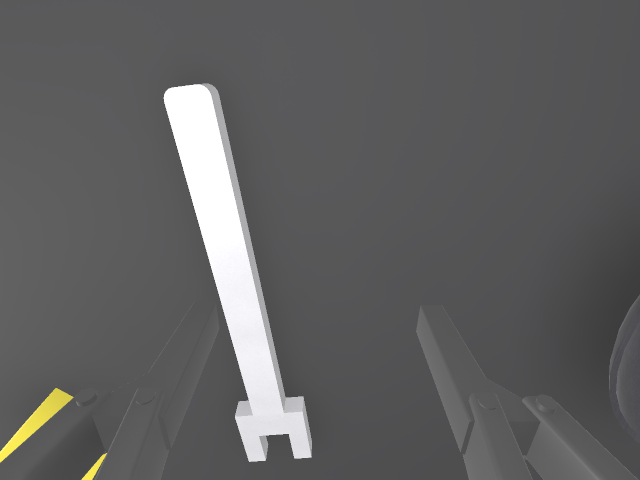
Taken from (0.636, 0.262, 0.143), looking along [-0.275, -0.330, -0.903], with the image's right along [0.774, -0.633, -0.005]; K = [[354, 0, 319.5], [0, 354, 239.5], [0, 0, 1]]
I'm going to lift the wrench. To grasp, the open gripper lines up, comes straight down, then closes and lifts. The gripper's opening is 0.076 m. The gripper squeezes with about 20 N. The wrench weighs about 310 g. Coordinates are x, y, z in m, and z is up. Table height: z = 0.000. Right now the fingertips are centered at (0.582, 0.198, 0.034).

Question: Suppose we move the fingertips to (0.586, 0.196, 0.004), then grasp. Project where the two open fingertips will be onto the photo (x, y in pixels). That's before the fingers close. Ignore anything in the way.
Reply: (245, 273) and (412, 275)

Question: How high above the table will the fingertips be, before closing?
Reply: 0.004 m

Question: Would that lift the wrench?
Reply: No.

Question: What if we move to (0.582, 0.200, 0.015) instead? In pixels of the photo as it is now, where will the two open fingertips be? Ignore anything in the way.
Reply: (225, 284) and (404, 287)

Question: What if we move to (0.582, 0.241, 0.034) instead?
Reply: (124, 235) and (348, 238)

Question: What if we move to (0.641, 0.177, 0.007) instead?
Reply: (369, 234) and (549, 237)
